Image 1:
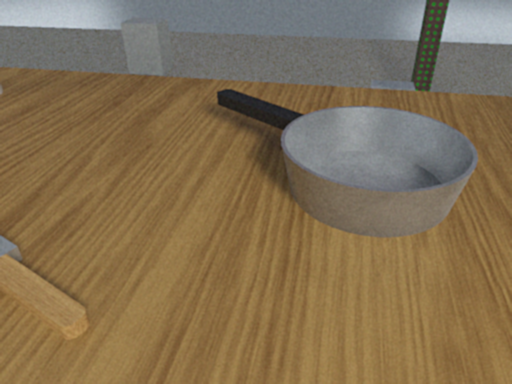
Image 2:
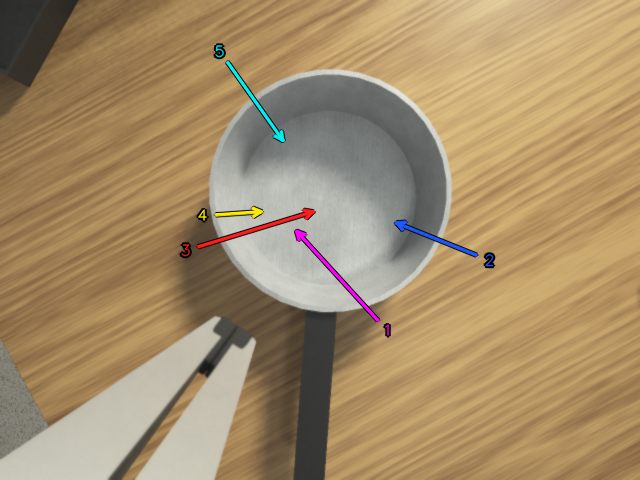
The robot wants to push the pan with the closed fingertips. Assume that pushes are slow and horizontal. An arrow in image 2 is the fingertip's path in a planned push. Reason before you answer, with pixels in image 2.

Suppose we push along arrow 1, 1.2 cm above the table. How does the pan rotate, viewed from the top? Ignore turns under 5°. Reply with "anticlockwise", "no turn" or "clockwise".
Center of mass: [328, 206]
Path: [377, 320] to [296, 231]
Looking along the push, its line passes 3.2 cm left of the center of mass.
Pushing on the left turns it clockwise.
Answer: clockwise
